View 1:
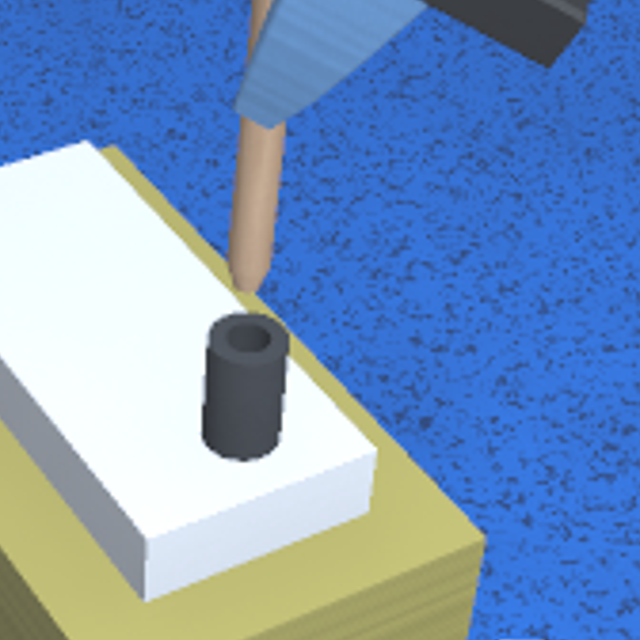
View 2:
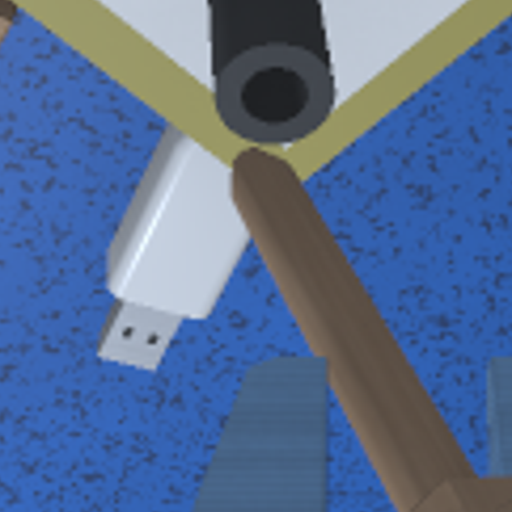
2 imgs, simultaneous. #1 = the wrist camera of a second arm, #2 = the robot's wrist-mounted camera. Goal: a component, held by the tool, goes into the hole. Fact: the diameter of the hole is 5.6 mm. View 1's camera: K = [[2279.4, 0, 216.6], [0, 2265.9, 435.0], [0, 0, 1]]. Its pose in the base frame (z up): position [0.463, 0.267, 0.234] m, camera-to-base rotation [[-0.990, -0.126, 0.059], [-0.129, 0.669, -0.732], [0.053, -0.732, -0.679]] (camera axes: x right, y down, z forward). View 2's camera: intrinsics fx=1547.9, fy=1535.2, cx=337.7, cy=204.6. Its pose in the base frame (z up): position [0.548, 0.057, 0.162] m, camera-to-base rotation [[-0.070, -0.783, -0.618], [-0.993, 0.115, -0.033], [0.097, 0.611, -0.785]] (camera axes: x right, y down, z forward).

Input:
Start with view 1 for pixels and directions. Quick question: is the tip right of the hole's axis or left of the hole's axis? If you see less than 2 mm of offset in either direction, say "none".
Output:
none
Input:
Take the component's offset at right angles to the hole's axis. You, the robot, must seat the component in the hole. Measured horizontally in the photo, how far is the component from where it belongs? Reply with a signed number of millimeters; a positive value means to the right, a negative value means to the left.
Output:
-1 mm
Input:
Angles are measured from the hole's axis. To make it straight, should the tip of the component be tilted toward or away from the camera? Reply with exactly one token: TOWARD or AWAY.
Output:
AWAY
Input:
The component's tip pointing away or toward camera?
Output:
toward
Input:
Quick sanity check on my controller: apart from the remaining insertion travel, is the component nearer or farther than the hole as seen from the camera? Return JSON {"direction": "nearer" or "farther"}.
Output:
{"direction": "nearer"}
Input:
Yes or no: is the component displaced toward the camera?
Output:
Yes
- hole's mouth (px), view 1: (248, 338)
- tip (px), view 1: (246, 287)
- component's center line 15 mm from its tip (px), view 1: (258, 168)
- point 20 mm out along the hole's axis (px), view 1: (259, 206)
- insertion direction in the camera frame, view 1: [-0.05, 0.73, 0.68]
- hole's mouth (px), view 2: (275, 95)
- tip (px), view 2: (250, 163)
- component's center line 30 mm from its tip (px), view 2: (397, 423)
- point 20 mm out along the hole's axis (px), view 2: (293, 249)
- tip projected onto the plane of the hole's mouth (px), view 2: (243, 92)
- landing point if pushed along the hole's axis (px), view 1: (241, 350)
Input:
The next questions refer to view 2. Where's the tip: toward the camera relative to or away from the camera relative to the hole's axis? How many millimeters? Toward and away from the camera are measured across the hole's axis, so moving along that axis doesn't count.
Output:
toward, 1 mm
